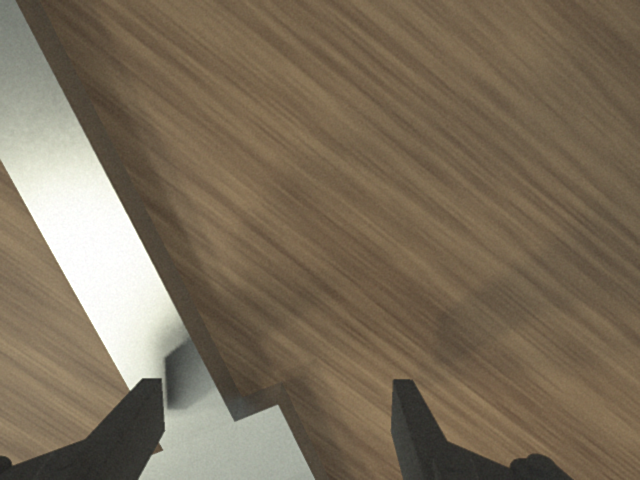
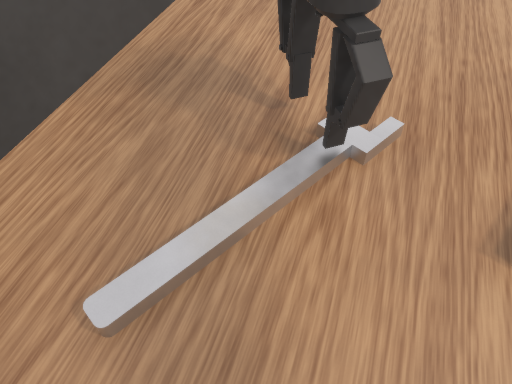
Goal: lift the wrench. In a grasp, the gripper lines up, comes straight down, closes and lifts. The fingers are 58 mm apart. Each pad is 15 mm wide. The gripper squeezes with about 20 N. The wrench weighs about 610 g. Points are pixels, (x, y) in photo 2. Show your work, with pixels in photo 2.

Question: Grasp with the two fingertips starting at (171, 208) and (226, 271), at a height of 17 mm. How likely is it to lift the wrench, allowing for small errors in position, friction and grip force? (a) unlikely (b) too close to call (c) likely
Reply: Way in: clear.
Between the pads: nothing. They close 5 mm short of it.
Answer: a
